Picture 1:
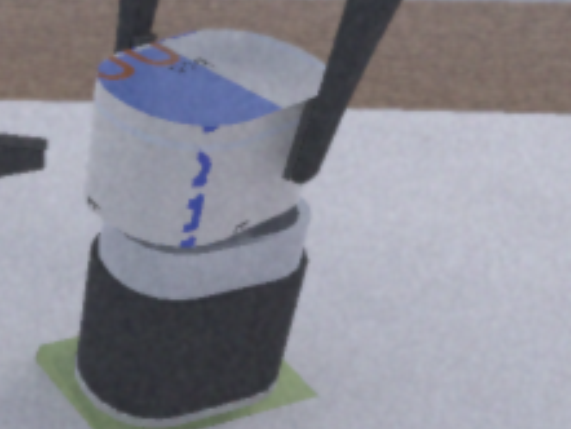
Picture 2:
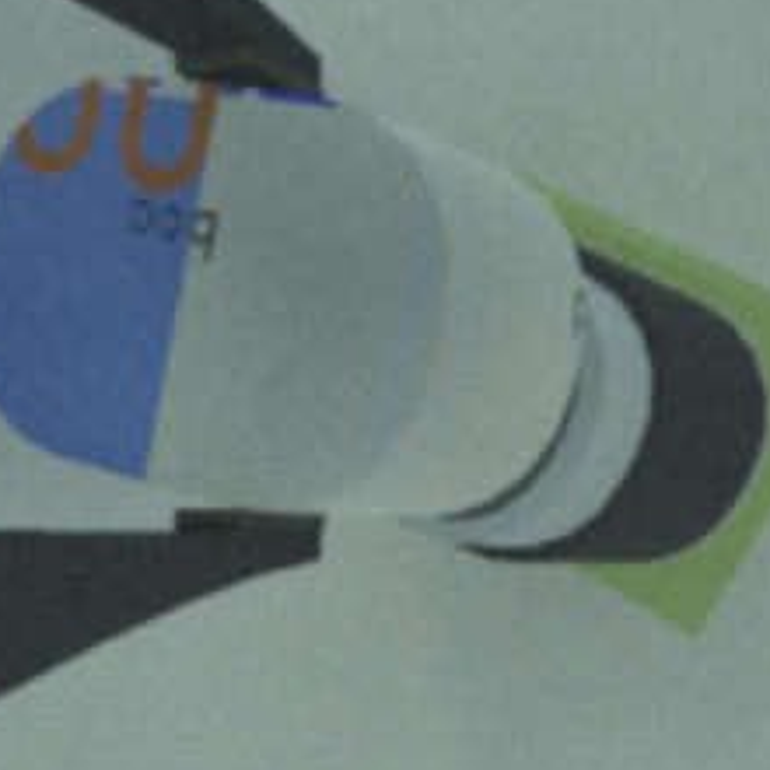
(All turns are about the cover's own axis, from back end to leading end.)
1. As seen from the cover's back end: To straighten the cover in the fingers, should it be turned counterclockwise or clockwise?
counterclockwise
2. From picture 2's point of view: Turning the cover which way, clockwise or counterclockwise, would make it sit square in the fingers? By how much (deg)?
13.7° counterclockwise
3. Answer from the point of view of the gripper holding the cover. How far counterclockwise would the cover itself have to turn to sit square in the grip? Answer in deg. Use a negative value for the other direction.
13.7
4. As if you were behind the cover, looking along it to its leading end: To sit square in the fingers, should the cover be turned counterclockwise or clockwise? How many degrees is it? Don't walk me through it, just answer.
13.7° counterclockwise
